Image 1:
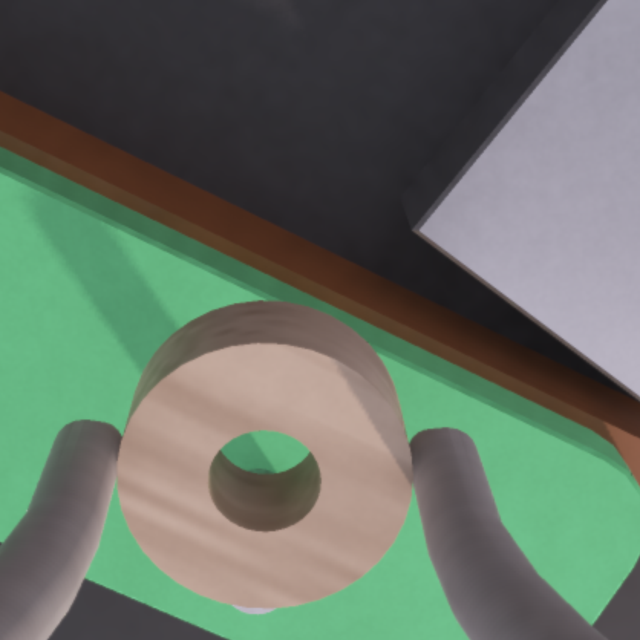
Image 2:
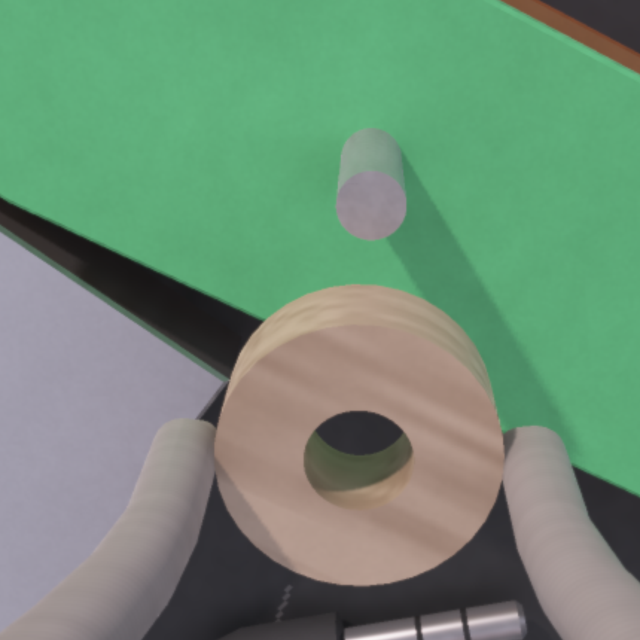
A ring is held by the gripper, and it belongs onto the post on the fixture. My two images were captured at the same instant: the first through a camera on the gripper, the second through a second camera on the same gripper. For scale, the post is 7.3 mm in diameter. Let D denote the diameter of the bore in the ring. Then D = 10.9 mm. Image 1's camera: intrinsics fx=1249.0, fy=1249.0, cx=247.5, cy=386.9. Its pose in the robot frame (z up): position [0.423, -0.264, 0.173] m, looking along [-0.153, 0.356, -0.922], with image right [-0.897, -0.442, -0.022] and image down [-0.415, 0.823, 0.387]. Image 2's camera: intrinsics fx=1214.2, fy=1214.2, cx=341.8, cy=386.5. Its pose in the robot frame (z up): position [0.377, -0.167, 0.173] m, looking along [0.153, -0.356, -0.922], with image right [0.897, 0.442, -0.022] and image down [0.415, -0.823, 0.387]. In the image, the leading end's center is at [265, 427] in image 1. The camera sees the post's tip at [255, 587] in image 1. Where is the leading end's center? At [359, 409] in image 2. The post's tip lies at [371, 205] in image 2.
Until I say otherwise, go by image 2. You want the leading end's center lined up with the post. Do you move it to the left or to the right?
right

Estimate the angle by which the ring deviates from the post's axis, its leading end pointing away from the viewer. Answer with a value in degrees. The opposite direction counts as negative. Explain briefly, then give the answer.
If it were straight, the ring would be seen about 24° from end-on
It's seen about 24° from end-on
Its back end leans 24 - 24 = 0°
Answer: 0

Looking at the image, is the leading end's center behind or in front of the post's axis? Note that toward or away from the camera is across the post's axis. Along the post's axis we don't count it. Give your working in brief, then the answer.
Image 2: leading end at [359, 409], post at [371, 205]
Image 1: leading end at [265, 427], post at [255, 587]
Let g be the gap along the axis, d the offset away from image 2's camera, and s the offset to the right in image 2
s ≈ -0.9 mm
In image 2 it looks 21.7 mm out along the axis: 0.25 g + 0.97 d + 0.01 s = 21.7
In image 1 it looks -16.6 mm out along the axis: 0.53 g - 0.85 d + 0.02 s = -16.6
Solving: g = 3.3 mm, d = 21.5 mm
Answer: behind
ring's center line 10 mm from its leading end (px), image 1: [264, 470]
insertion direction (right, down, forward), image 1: [0.02, -0.39, 0.92]
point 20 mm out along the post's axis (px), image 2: [371, 262]
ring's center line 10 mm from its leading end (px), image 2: [359, 450]
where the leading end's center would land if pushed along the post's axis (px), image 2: [360, 397]
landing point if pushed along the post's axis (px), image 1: [265, 415]
